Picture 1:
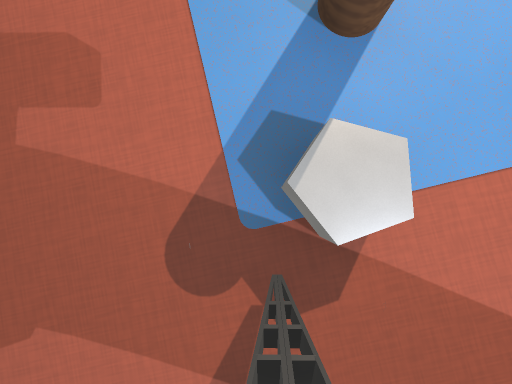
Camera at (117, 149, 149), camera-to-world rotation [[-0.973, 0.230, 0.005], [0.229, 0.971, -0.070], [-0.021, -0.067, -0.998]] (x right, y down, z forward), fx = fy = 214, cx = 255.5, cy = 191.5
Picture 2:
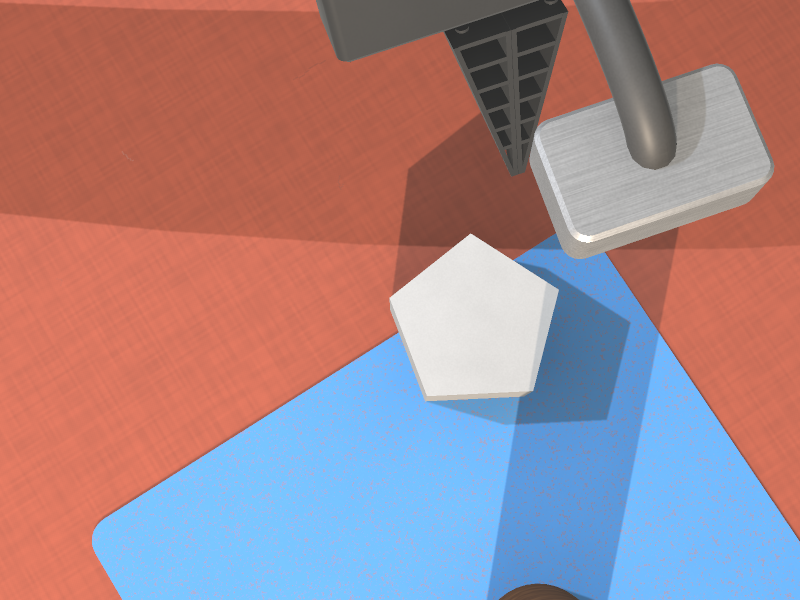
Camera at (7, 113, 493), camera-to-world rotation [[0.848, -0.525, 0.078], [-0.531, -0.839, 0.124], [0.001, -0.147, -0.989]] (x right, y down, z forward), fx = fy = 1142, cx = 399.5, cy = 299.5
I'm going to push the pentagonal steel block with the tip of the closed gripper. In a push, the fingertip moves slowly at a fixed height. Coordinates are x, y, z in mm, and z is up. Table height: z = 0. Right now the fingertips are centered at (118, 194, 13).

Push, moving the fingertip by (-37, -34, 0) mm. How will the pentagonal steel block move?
It slides along with almost no turn.

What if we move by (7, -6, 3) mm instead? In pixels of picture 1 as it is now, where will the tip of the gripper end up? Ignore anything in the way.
(263, 272)

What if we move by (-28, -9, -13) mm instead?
(311, 249)
